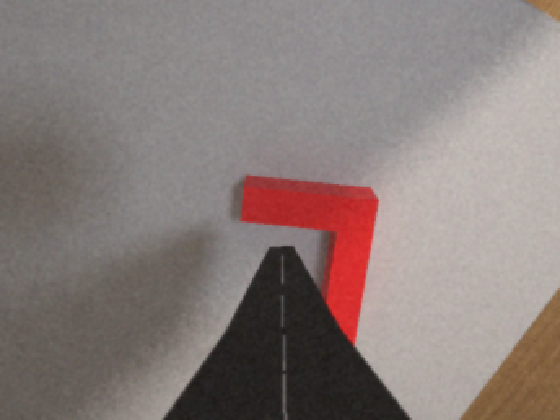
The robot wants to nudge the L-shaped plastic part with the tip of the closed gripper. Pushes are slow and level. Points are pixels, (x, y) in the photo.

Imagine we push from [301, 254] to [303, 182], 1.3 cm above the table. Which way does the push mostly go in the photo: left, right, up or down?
up

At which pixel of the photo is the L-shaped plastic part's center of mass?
[325, 243]

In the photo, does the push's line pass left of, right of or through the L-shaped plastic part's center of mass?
Left of it

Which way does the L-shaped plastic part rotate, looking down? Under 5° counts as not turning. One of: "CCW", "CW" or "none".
CW
